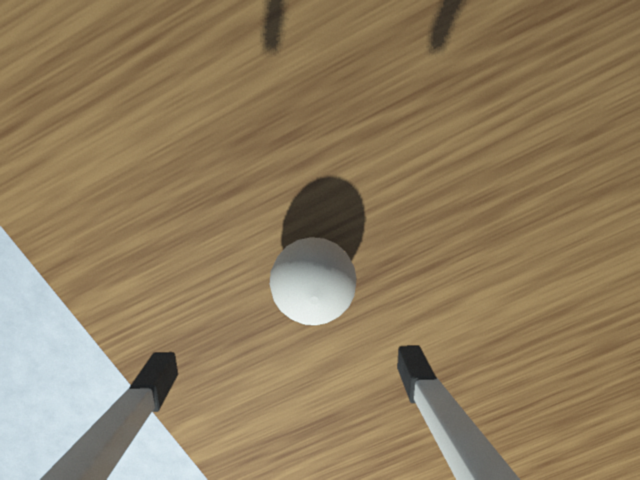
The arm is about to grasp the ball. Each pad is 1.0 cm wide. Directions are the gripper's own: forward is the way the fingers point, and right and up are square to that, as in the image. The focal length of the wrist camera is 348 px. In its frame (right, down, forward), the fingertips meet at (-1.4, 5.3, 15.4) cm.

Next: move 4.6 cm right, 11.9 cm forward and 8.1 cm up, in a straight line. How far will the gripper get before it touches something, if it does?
All the way
